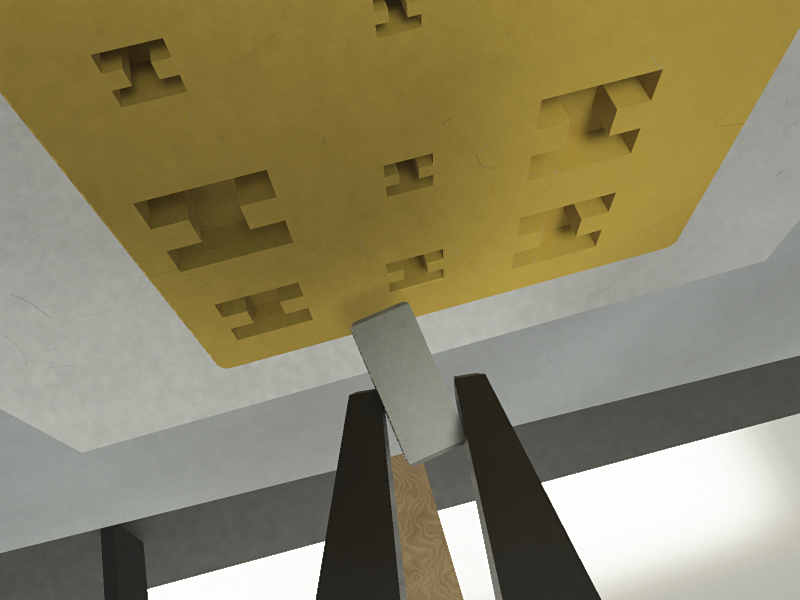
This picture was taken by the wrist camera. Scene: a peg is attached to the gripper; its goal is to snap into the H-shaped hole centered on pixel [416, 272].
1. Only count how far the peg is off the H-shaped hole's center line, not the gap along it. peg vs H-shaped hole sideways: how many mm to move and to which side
9.2 mm, right

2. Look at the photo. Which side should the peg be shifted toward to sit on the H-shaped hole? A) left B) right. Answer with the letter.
B

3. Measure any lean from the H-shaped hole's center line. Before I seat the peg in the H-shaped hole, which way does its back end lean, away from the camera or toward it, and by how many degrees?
Away from the camera, by 21 degrees.

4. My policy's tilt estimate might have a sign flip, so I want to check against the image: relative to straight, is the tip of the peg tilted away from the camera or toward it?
The tip is tilted toward the camera.

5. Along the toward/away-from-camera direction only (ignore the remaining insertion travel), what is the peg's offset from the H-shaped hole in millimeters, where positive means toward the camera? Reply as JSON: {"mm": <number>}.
{"mm": 8.5}

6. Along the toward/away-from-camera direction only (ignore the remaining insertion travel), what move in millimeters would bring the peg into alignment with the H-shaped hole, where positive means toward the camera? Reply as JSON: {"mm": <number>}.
{"mm": -8.5}

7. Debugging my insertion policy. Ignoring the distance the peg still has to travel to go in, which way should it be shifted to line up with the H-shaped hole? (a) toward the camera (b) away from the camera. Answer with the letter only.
b

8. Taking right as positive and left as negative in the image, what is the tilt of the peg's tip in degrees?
-6°

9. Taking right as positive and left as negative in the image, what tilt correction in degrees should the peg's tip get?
6°
